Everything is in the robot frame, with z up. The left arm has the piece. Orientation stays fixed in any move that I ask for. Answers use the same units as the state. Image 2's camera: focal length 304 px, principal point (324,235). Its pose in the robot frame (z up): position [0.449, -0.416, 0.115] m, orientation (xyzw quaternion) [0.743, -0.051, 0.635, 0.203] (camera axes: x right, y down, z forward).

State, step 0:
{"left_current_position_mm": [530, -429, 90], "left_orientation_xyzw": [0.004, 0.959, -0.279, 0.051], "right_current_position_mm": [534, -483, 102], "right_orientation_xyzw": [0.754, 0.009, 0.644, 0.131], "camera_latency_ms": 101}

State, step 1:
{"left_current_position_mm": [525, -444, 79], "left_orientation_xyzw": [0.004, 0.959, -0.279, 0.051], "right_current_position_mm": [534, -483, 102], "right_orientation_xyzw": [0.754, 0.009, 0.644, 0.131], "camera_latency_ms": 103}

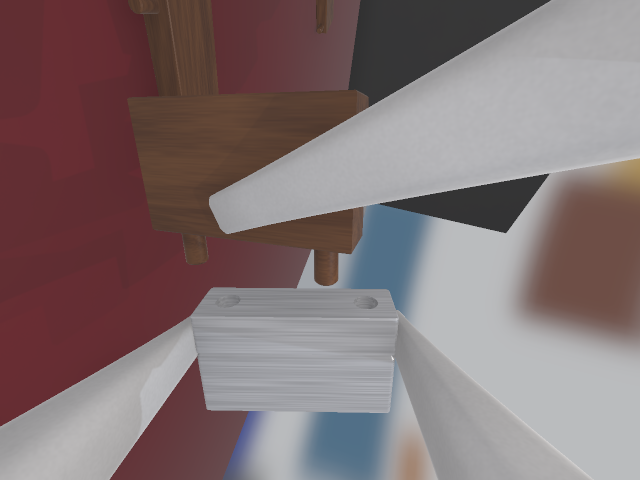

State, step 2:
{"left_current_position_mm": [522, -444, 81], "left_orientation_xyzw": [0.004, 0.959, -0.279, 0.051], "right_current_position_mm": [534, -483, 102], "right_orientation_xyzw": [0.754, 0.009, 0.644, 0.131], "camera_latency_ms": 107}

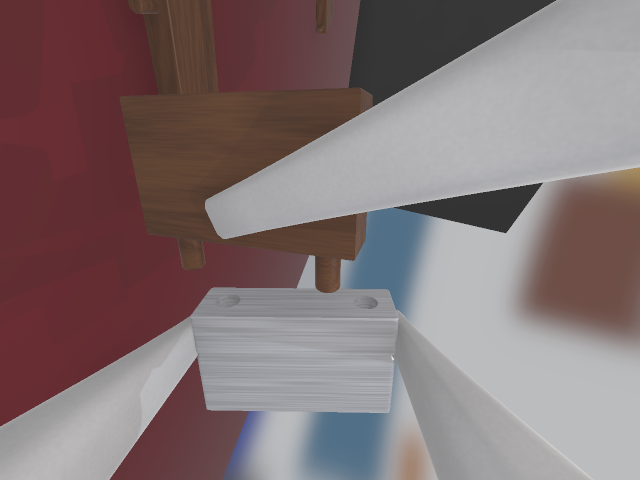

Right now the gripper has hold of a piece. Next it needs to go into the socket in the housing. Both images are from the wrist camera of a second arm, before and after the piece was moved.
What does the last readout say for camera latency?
107 ms
